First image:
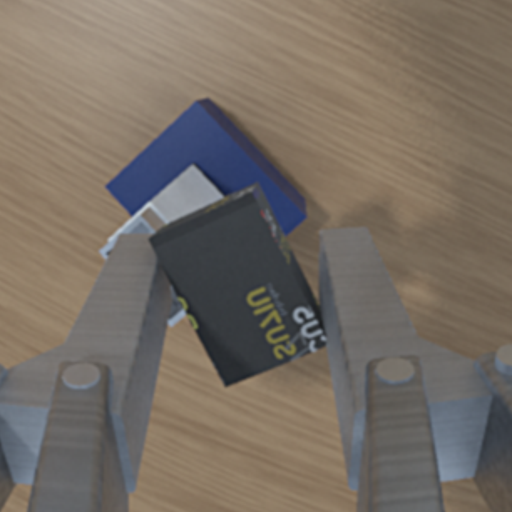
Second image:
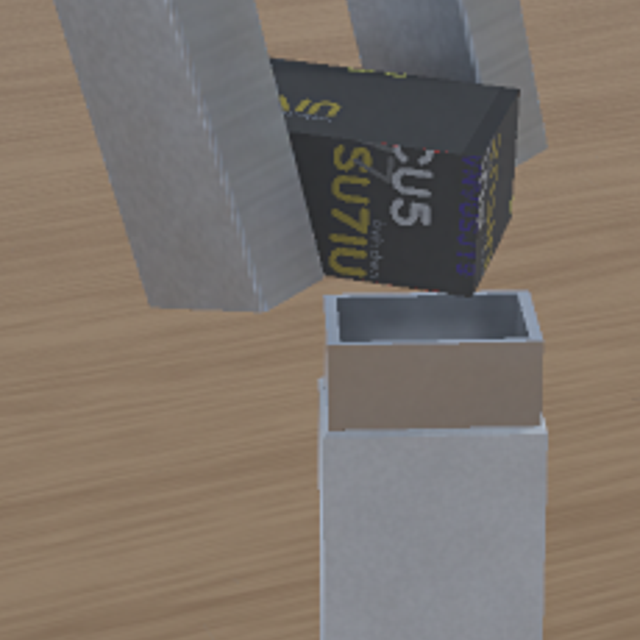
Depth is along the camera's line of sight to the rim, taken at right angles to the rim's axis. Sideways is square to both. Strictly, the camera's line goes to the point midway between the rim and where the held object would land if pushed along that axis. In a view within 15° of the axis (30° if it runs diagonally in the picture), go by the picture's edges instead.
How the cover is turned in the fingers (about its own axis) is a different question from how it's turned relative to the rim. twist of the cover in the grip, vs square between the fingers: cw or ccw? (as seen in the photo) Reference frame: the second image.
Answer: ccw

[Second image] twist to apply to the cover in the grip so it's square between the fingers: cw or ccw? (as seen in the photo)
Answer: cw

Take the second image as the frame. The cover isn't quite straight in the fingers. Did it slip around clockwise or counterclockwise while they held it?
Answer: It slipped around counterclockwise, 24 degrees.

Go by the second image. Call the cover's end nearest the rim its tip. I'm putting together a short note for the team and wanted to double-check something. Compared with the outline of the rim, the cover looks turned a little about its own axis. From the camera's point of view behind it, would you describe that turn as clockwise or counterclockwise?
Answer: Clockwise

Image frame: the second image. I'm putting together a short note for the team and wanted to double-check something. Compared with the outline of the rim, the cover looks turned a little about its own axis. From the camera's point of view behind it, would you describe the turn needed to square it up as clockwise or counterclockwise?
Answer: Counterclockwise

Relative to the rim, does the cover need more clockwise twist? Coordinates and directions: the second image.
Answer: No.

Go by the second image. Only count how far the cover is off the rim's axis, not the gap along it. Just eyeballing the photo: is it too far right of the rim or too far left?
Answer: It's too far left.

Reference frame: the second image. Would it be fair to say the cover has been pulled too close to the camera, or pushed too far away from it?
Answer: pulled

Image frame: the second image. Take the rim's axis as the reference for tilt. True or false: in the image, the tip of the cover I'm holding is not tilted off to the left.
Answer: False
